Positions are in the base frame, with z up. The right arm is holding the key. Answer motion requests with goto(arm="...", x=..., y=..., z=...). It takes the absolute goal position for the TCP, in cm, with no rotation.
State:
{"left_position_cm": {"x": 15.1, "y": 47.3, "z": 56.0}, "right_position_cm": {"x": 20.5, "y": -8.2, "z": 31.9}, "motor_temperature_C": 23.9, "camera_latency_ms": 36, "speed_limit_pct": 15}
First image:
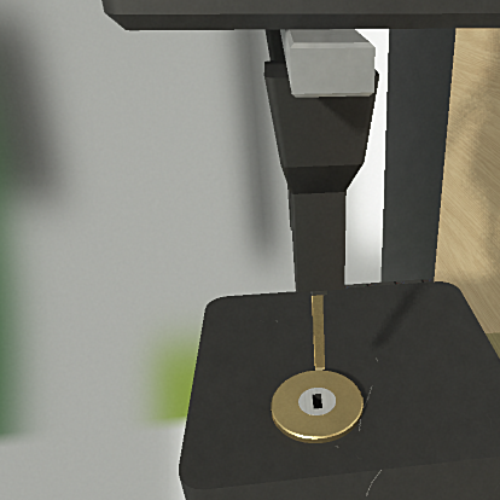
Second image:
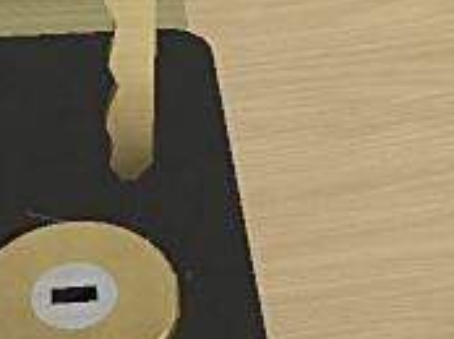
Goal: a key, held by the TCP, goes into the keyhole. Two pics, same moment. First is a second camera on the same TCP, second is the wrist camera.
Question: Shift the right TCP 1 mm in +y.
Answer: goto(arm="right", x=20.5, y=-8.1, z=31.9)
